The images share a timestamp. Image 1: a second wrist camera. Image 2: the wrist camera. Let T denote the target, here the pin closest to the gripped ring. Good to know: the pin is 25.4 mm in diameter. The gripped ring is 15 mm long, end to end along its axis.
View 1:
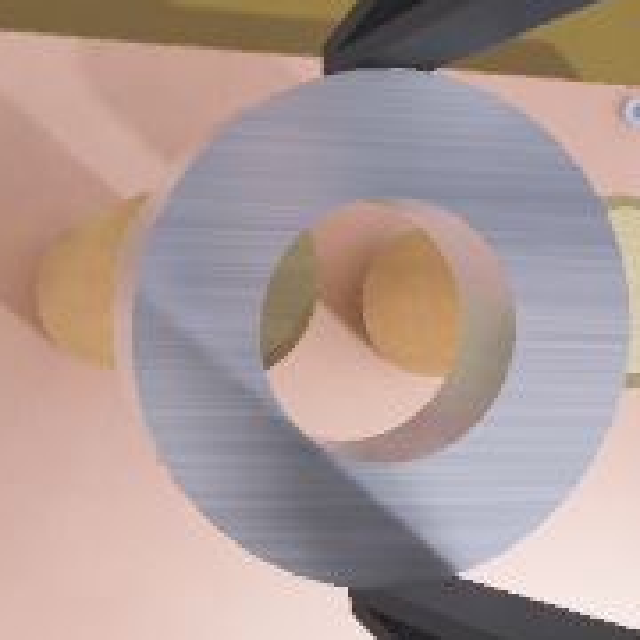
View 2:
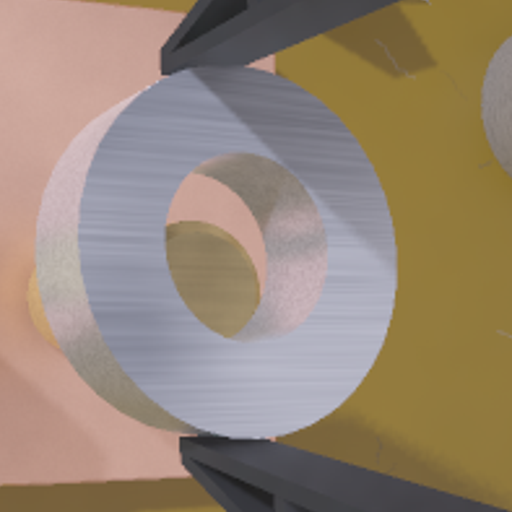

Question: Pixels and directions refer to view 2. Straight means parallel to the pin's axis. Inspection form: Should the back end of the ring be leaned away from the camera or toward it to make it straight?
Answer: The back end should be leaned 5.7° toward the camera.
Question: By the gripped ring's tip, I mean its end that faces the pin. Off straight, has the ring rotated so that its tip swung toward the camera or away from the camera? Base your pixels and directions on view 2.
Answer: Toward the camera
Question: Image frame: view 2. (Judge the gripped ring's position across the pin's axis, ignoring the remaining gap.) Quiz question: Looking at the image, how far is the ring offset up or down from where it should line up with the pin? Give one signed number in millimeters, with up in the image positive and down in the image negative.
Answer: +5.8 mm
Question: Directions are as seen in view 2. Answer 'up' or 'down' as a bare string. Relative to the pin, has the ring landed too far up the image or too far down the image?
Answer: up
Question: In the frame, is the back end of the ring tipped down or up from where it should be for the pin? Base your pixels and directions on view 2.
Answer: up
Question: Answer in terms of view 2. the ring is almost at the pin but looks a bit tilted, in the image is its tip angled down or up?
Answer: its tip is angled down.
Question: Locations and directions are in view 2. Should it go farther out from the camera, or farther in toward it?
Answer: Farther out from the camera, 8.4 mm.
